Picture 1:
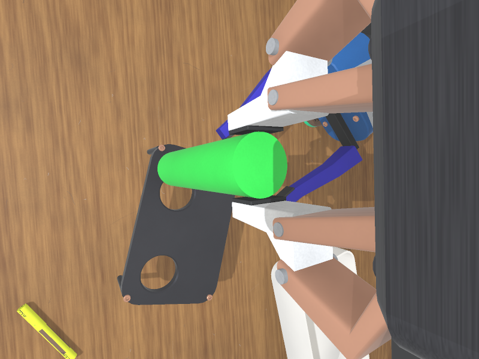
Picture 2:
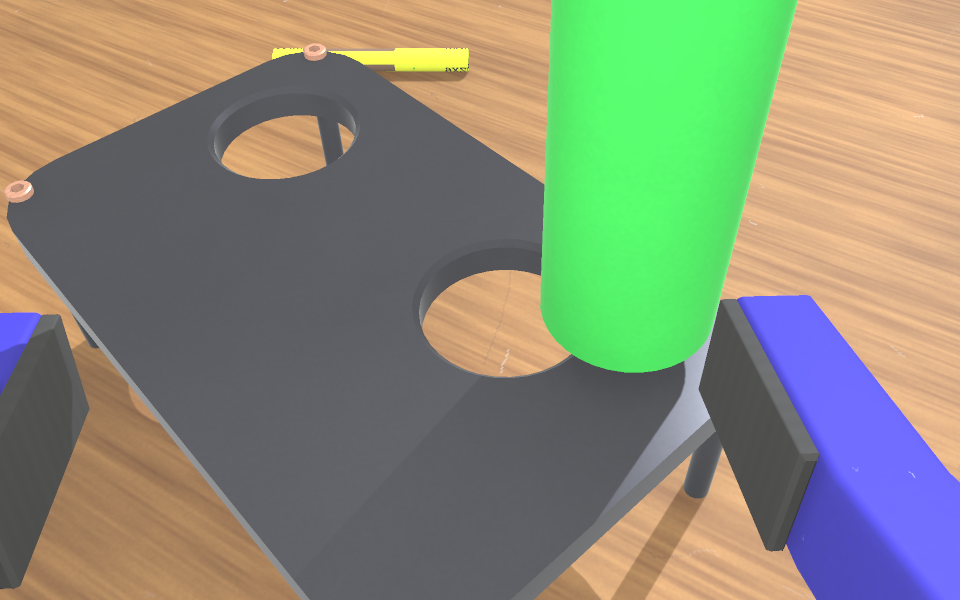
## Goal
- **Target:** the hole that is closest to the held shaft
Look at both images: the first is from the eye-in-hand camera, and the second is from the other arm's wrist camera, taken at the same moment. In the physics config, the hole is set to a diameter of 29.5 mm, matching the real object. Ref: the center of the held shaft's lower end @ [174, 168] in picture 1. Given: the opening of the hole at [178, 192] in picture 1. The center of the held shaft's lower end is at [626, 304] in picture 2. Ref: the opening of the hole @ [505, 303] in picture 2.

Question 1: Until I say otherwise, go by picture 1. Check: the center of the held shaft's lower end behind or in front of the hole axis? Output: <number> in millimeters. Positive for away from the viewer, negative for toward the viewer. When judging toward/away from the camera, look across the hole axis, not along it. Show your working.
Picture 1: tip at [174, 168], hole at [178, 192]
Picture 2: tip at [626, 304], hole at [505, 303]
Let g be the gap along the axis, d the offset away from picture 1's camera, and s the offset downward in picture 1
s ≈ -19.2 mm
In picture 1 it looks -6.5 mm out along the axis: 0.31 g + 0.94 d + 0.13 s = -6.5
In picture 2 it looks -0.2 mm out along the axis: 0.67 g - 0.58 d + 0.47 s = -0.2
Solving: g = 7.4 mm, d = -6.7 mm
=> -6.7
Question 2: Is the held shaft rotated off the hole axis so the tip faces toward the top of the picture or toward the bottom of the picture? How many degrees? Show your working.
Tip at [174, 168]
50 mm back along its center line: [198, 167]
If it were straight, that would be at [198, 167]
The difference has a component of 0.2 px toward the bottom of the picture
At about 1.58 px/mm, that's 0.2 / 1.58 = 0.1 mm
Its tail end leans asin(0.1 / 50) = 0° that way
=> 0°
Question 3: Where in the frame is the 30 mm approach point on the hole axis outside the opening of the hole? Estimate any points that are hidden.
[190, 195]
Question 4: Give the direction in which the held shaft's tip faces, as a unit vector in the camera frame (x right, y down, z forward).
[-0.51, -0.03, 0.86]
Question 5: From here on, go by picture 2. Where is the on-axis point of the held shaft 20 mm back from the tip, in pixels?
[640, 208]
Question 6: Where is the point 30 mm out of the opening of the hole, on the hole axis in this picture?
[504, 164]
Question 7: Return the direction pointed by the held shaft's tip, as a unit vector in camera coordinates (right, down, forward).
[0.03, 0.67, 0.74]
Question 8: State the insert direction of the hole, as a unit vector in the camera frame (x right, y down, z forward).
[0.02, 0.67, 0.74]
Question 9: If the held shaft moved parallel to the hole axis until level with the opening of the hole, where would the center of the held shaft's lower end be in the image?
[621, 334]
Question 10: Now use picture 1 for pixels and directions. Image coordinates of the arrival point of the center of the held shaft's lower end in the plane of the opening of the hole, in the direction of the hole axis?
[172, 169]
